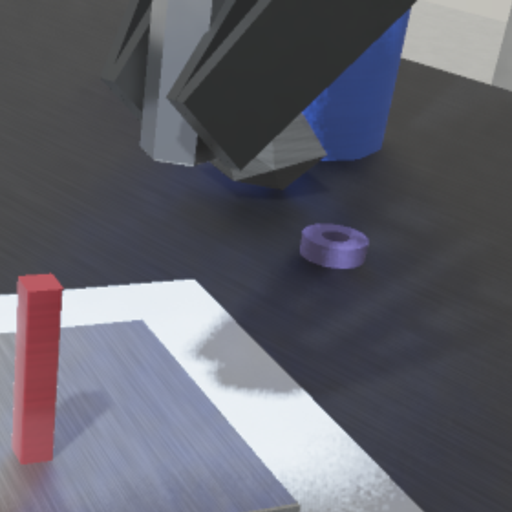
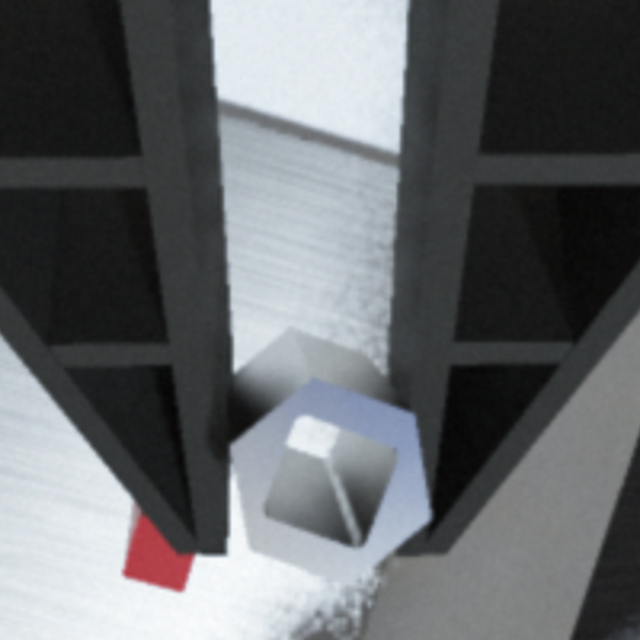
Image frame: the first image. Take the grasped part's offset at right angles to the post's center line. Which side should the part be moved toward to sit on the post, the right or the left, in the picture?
left
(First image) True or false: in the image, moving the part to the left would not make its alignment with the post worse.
True
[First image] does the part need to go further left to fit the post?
yes
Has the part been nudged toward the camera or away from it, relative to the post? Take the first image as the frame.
Away from it
